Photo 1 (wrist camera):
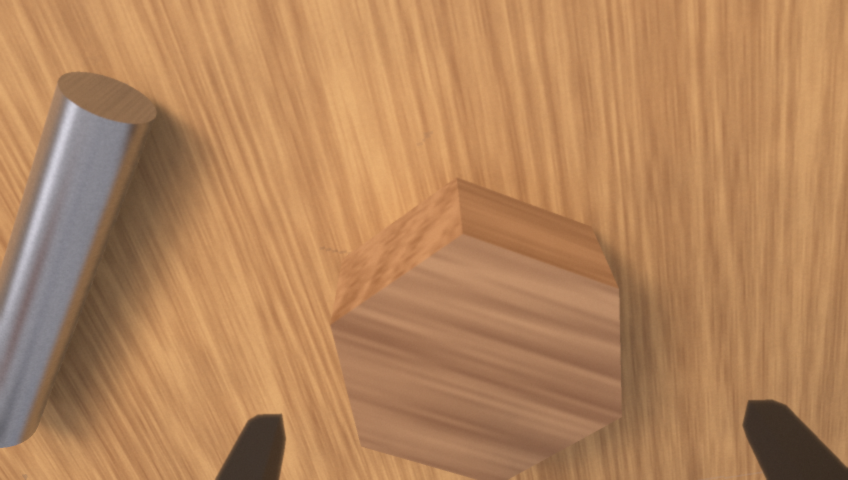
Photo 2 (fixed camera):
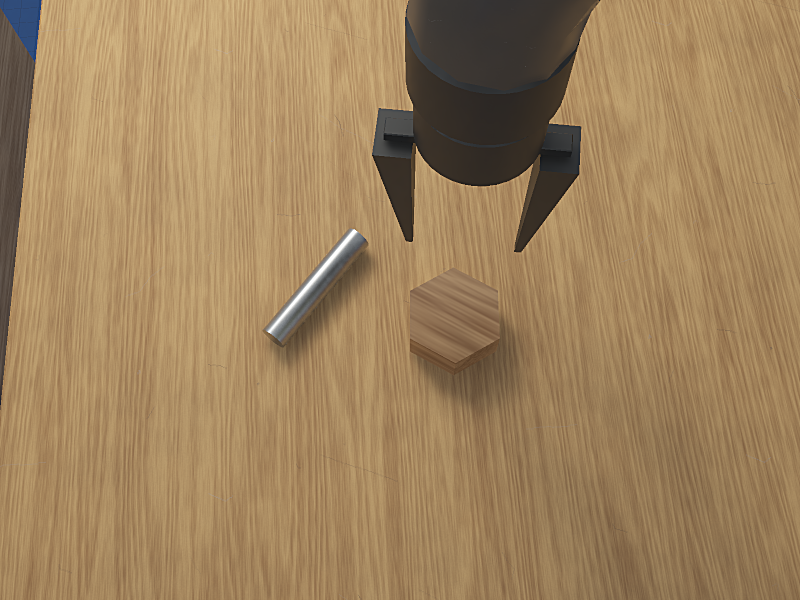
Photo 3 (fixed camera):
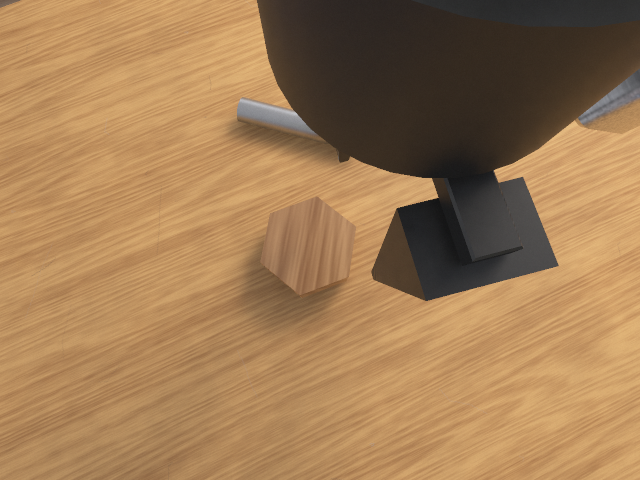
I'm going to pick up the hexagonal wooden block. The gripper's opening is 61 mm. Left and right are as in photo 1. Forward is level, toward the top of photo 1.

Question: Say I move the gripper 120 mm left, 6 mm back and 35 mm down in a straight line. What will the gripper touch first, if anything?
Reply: Nothing
